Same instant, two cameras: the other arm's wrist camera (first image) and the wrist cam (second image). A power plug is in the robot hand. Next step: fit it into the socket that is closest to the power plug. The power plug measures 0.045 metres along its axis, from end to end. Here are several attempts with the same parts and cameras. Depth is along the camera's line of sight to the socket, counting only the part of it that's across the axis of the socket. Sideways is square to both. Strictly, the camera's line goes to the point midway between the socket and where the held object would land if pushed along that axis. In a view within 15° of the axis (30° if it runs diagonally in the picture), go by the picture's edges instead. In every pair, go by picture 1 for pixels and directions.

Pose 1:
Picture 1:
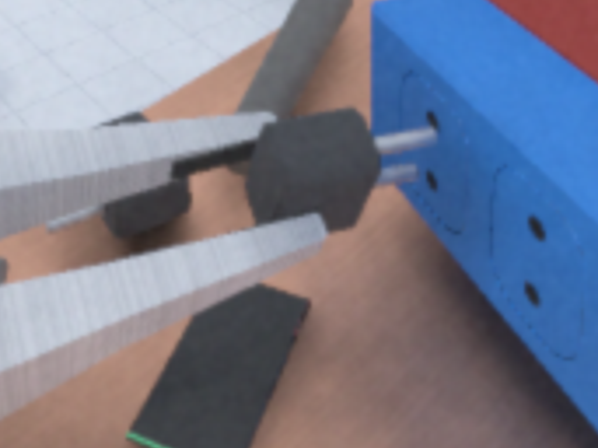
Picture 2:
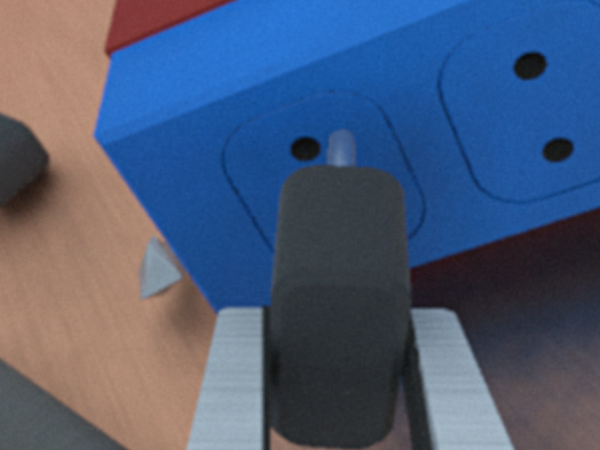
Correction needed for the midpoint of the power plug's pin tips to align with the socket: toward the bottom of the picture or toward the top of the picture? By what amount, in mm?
0.0 mm
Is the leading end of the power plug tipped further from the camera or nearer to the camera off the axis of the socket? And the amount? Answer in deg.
Nearer, 1°
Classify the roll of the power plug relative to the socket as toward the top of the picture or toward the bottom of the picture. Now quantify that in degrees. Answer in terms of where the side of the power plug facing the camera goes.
Down, 25°
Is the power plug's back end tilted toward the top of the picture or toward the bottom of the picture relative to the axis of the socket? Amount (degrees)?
Up, 4°
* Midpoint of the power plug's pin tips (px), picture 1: (424, 153)

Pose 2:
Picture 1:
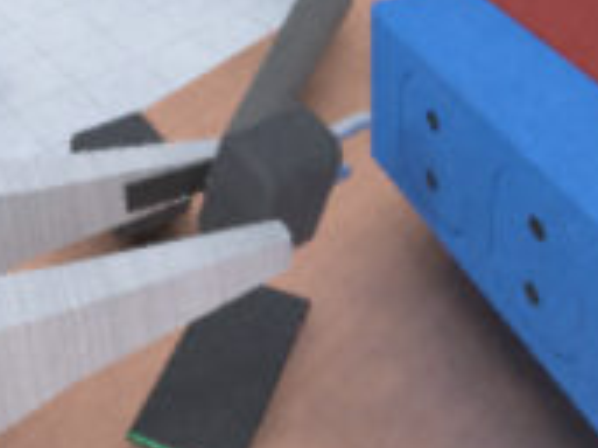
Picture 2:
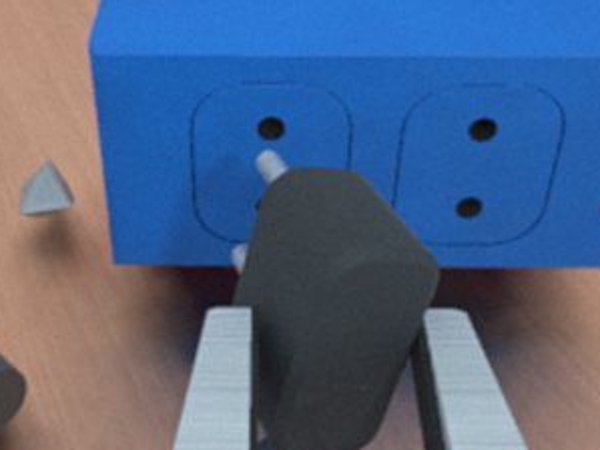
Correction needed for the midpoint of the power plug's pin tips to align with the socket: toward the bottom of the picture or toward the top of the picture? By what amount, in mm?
Down, 6.7 mm
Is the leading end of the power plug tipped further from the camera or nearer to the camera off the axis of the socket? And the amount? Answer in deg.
Further, 18°
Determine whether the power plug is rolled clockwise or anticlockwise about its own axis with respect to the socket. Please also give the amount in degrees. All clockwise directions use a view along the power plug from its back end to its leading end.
Clockwise, 15°
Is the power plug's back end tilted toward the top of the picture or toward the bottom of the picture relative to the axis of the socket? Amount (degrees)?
Down, 9°
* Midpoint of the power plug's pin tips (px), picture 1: (356, 144)
